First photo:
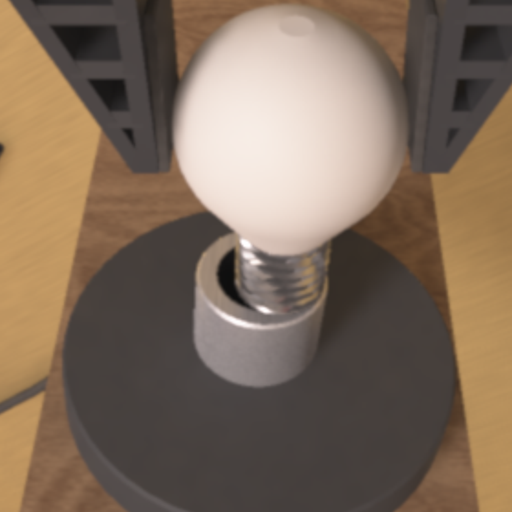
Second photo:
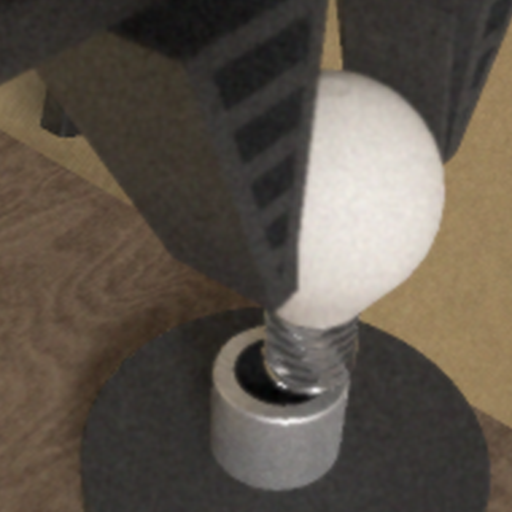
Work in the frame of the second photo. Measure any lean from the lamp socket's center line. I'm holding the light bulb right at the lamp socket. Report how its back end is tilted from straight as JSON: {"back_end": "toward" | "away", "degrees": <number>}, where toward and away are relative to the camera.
{"back_end": "toward", "degrees": 2}
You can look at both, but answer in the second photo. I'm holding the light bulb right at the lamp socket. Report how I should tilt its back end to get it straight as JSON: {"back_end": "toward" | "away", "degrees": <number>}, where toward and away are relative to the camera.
{"back_end": "away", "degrees": 2}
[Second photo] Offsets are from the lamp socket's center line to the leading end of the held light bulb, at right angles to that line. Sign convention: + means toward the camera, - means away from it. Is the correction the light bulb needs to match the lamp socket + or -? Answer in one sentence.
The correction is +.
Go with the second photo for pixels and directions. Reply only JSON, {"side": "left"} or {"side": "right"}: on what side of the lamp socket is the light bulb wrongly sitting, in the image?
{"side": "right"}
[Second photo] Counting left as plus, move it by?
3.8 mm
